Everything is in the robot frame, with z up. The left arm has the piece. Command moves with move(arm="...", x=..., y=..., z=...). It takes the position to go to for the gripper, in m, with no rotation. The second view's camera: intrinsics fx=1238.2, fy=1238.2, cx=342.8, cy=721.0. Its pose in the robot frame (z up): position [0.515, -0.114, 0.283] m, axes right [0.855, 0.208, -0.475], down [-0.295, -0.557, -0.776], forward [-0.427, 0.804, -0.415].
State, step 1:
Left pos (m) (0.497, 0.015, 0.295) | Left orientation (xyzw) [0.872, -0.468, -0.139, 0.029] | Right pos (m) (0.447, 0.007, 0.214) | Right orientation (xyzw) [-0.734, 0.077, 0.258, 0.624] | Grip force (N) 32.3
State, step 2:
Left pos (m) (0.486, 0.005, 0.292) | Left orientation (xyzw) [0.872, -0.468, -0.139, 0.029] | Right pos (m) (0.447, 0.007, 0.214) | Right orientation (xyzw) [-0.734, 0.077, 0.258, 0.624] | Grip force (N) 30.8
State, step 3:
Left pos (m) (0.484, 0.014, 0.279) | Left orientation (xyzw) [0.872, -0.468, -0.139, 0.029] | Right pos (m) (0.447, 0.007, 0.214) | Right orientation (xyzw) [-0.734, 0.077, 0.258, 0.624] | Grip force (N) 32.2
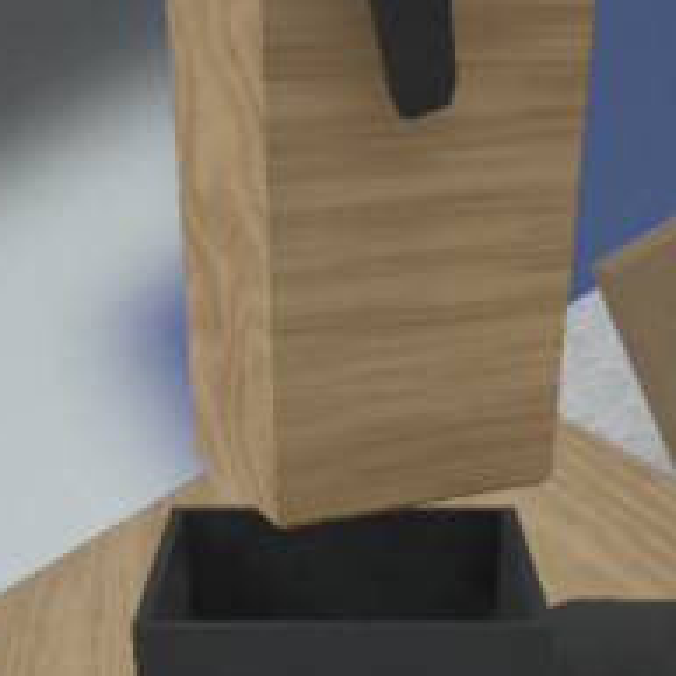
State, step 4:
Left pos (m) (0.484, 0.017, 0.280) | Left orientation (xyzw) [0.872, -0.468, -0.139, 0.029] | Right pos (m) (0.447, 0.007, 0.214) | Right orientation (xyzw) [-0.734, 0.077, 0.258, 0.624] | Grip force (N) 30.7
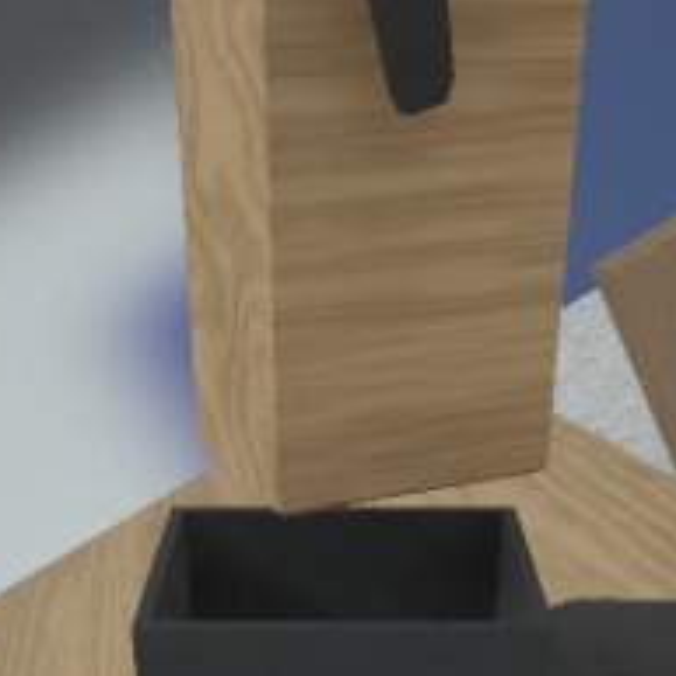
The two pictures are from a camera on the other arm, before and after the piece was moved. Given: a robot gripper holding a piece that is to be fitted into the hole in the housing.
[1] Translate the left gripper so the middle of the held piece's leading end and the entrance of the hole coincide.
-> move(arm="left", x=0.478, y=0.012, z=0.272)

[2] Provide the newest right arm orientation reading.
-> [-0.734, 0.077, 0.258, 0.624]

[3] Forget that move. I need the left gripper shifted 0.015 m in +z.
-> move(arm="left", x=0.484, y=0.017, z=0.295)
